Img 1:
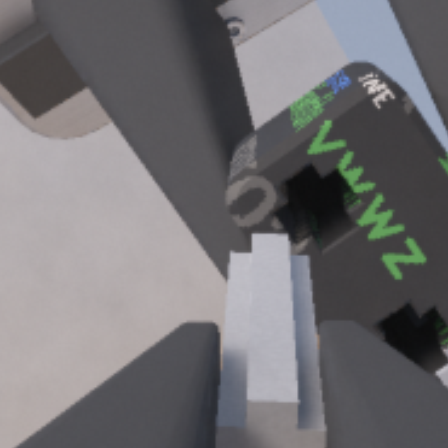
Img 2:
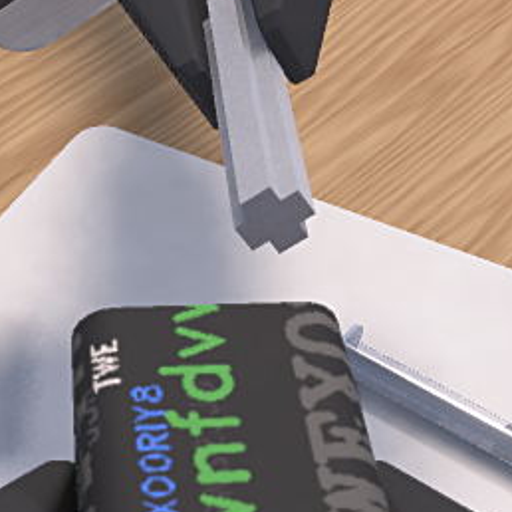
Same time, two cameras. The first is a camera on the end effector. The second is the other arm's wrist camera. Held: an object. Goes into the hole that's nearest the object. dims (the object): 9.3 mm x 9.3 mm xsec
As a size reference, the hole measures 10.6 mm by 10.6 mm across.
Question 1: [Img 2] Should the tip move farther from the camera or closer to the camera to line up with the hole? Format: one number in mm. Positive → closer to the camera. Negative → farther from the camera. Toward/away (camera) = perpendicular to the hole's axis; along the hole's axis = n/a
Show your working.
Tip at [274, 221], hole at [237, 358]
Gap along the axis ≈ 22.2 mm
Pushed straight in, it lands at [306, 352]
Its miss has a component of 9.2 px farther from the camera
Scale that way ≈ 6.0 px/mm
Offset = 9.2 / 6.0 = 1.5 mm
=> +1.5
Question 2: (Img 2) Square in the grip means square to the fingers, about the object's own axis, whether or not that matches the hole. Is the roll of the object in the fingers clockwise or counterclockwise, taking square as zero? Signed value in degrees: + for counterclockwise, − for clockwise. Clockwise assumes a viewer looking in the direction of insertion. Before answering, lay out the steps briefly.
Across its tip, its midline runs from [243, 239] to [307, 201]
Square in the fingers, that would run from [242, 238] to [308, 203]
So it's rolled about 3° clockwise
=> -3
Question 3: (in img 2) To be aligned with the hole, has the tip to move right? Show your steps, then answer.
Tip at [274, 221], hole at [237, 358]
Gap along the axis ≈ 22.2 mm
Pushed straight in, it lands at [306, 352]
Its miss has a component of 68.5 px right
Scale that way ≈ 8.94 px/mm
Offset = 68.5 / 8.94 = 7.7 mm
=> no
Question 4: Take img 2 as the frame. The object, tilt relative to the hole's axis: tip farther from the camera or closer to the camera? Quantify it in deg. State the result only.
closer, 5 degrees
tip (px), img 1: [268, 271]
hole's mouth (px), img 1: [317, 207]
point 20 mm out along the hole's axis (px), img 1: [323, 234]
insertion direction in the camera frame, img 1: [0.00, -0.29, 0.96]
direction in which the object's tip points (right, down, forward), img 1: [0.00, -0.37, 0.93]
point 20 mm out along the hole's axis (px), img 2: [214, 237]
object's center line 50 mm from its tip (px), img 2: [237, 22]
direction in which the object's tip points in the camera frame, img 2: [0.08, 0.76, -0.64]
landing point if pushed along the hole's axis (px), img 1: [267, 237]
